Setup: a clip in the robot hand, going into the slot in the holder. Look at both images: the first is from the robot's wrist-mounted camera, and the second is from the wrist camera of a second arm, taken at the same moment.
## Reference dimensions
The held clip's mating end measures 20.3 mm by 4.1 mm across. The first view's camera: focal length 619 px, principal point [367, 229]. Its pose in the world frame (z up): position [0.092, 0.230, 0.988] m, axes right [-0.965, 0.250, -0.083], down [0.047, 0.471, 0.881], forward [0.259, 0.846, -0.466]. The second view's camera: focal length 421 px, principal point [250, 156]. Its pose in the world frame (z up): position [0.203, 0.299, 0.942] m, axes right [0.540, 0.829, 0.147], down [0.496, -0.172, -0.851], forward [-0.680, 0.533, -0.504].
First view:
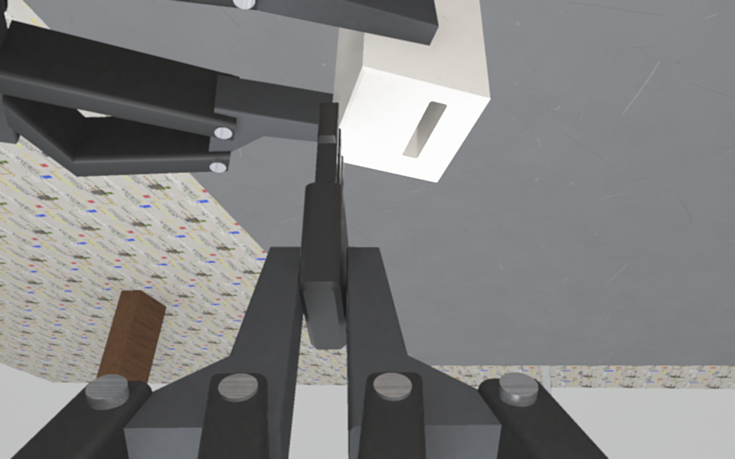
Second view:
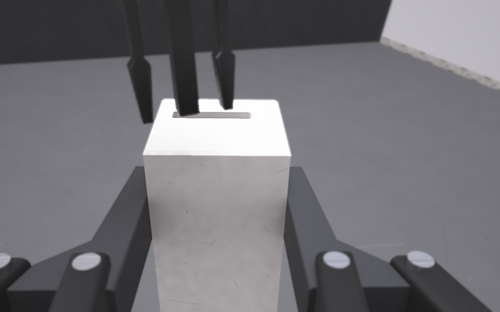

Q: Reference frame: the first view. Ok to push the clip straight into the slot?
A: No. Swing the clip's back end 3° farther from the camera, pivoting on its tip. Turn it 19° clockwise, as seen from its back end. Move the clip 21 mm right and 10 mm farther from the camera. Then slide it straight in.
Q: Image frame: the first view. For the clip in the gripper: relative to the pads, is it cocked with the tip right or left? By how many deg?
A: 1° right
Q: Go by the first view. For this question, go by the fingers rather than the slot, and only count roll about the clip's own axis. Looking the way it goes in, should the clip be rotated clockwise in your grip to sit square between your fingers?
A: Yes
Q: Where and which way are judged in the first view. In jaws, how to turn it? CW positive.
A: +4°
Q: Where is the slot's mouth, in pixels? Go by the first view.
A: [423, 131]
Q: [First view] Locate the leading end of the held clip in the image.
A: [332, 133]
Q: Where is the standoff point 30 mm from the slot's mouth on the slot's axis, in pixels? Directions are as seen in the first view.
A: [426, 232]
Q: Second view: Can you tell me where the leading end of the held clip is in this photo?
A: [187, 112]
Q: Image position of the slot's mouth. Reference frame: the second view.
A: [212, 115]
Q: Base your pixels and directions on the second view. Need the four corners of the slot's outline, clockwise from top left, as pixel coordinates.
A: [173, 111], [251, 111], [251, 119], [171, 118]
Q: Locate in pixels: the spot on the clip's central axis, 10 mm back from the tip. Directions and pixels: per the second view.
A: [182, 64]
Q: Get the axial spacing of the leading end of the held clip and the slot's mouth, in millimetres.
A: 11
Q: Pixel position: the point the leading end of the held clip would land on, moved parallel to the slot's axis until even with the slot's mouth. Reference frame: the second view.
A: [190, 160]
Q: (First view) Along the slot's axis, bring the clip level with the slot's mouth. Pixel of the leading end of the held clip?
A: [335, 98]
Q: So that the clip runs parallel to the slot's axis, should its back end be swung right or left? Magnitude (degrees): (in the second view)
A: 3° right
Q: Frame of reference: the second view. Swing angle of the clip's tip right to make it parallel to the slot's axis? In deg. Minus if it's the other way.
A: -3
